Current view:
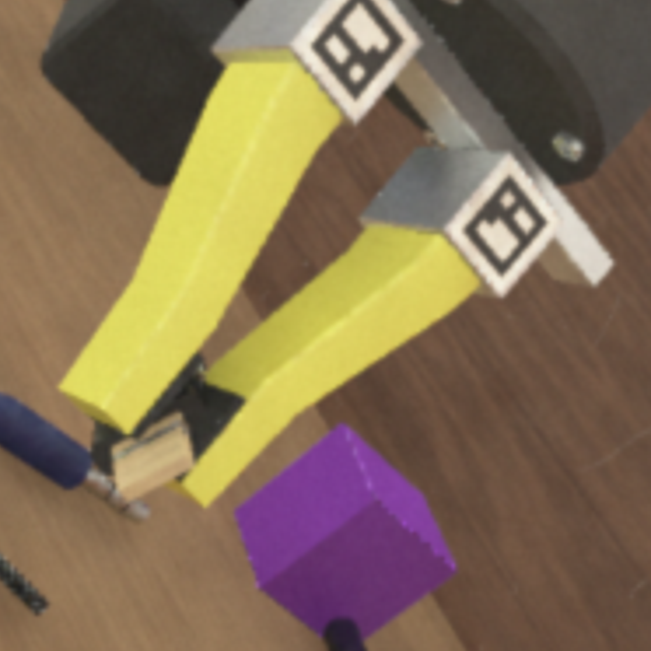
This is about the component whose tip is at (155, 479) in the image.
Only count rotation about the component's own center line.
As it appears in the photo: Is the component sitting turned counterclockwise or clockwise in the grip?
Clockwise

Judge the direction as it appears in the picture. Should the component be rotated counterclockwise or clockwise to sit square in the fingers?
Counterclockwise

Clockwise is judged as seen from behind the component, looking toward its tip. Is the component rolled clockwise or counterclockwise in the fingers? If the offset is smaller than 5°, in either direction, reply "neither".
Counterclockwise

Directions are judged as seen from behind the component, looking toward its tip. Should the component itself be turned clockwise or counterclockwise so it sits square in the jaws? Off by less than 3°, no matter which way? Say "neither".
Clockwise
